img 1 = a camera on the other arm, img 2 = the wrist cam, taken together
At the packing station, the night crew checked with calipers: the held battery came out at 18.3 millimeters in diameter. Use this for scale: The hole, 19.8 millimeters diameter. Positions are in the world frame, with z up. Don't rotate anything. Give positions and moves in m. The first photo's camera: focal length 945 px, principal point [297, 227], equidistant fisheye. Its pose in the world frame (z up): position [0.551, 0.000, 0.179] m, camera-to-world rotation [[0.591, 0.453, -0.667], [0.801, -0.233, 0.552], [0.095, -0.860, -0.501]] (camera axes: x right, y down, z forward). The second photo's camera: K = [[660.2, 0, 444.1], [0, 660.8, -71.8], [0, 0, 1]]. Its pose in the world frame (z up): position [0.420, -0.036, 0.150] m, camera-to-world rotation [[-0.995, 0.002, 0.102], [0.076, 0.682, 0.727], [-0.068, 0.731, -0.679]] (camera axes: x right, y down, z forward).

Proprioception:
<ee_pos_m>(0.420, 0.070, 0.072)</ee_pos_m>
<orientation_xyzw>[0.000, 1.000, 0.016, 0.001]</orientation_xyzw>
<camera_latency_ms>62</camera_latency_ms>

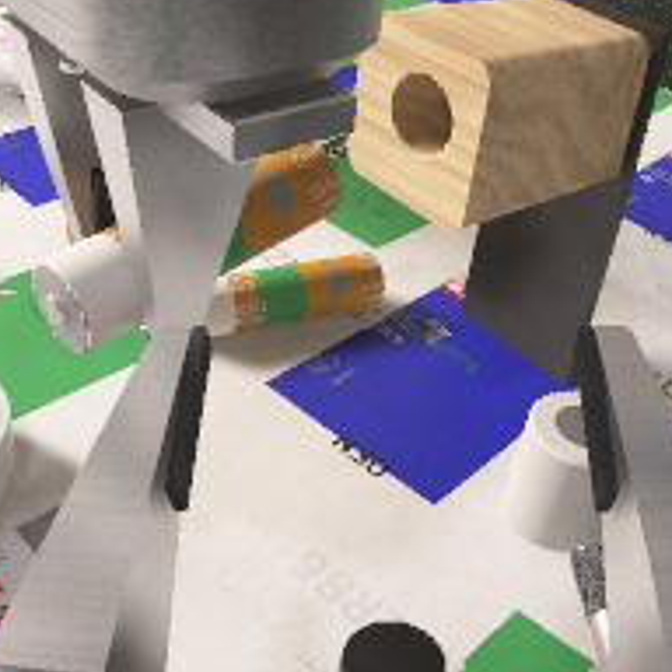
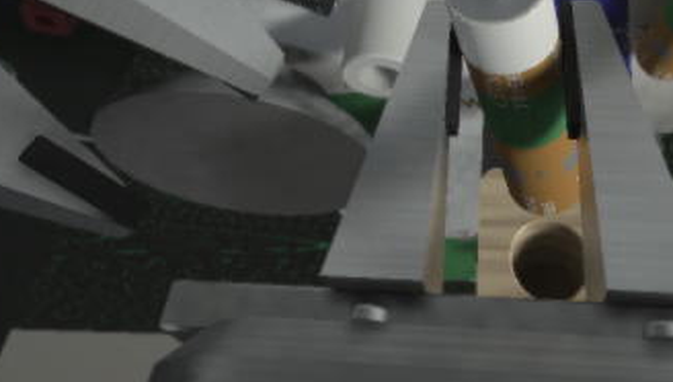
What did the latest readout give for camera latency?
62 ms
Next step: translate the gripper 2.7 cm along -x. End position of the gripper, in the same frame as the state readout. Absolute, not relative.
(0.393, 0.070, 0.072)
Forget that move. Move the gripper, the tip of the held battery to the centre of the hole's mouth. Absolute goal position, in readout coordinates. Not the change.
(0.418, 0.103, 0.080)
